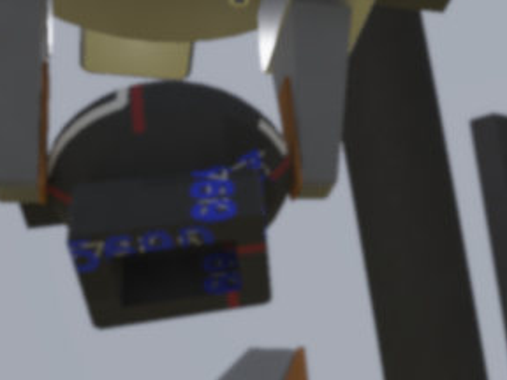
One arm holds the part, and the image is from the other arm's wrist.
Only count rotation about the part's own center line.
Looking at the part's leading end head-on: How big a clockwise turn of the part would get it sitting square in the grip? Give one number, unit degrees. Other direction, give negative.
11
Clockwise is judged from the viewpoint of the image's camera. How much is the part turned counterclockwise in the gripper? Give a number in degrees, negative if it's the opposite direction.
11
